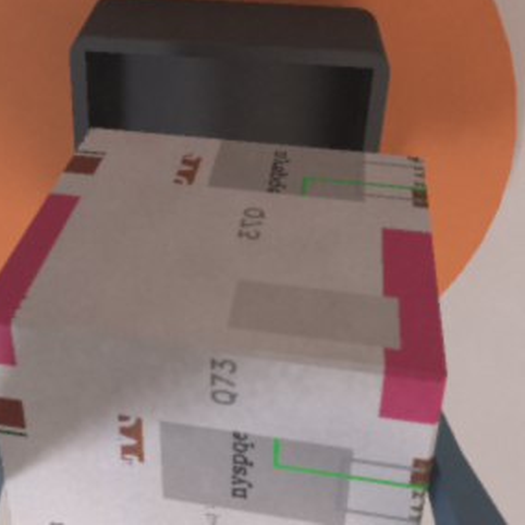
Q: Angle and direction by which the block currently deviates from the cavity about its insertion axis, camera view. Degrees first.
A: 2° counterclockwise
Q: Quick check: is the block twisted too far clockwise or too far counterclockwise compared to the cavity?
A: counterclockwise
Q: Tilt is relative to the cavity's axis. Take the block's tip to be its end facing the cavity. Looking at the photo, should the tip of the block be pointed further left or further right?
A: It should be pointed further left.
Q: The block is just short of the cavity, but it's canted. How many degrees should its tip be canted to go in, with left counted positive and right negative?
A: +6°
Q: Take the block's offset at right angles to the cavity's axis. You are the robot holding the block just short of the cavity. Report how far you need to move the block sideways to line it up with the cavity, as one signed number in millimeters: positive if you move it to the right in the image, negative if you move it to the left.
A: -7 mm
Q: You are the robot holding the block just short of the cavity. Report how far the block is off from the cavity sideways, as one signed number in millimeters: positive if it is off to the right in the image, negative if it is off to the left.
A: +7 mm
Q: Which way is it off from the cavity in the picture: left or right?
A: Right
